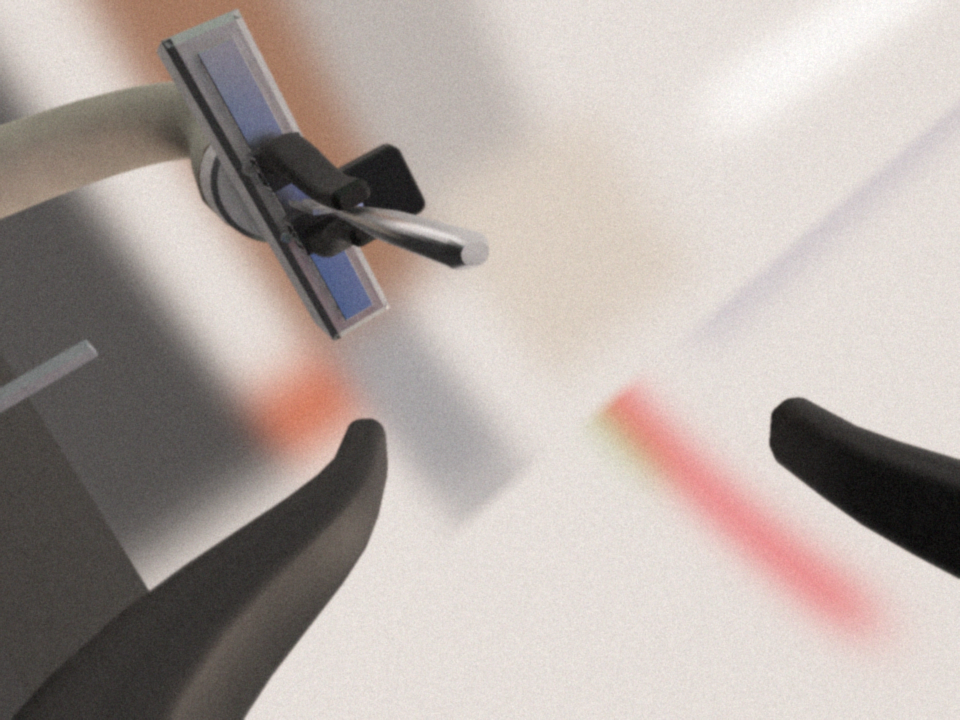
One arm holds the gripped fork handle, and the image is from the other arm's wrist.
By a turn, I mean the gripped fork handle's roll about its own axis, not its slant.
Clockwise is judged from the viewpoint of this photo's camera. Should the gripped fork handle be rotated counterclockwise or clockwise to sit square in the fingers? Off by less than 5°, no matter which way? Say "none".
counterclockwise
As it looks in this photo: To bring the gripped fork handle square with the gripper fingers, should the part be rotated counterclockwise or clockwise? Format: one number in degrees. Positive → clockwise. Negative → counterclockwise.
-20
